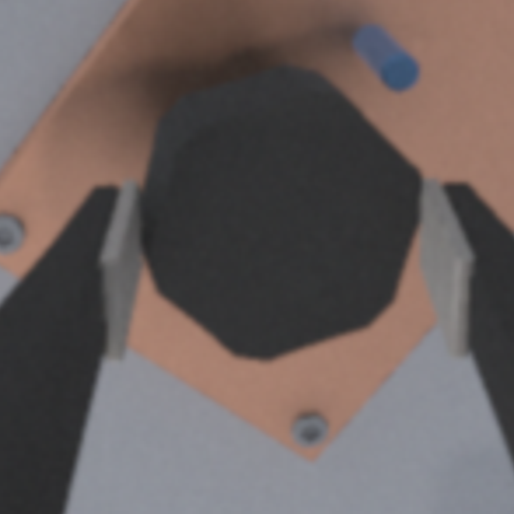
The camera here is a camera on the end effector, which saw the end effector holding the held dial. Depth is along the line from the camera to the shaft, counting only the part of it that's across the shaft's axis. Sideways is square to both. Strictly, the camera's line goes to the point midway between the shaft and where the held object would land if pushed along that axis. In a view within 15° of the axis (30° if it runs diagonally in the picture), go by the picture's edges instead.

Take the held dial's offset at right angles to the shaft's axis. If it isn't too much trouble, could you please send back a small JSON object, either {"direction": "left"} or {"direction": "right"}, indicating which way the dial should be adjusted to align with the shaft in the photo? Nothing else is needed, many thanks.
{"direction": "right"}
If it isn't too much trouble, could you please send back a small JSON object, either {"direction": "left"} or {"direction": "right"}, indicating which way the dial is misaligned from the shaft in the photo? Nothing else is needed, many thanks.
{"direction": "left"}
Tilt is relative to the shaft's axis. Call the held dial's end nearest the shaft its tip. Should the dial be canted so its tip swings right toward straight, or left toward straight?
Right
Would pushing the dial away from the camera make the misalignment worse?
Yes
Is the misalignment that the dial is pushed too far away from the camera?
Yes
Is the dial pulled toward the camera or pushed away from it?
pushed
